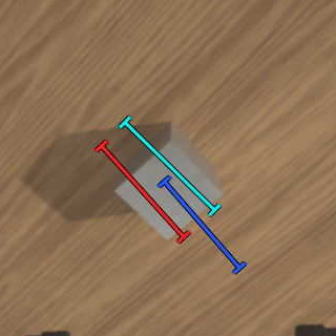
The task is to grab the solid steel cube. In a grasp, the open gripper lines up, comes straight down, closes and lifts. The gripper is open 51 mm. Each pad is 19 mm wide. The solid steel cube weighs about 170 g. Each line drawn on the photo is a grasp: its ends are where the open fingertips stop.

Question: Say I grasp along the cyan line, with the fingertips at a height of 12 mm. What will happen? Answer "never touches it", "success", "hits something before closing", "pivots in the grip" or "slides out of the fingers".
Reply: success
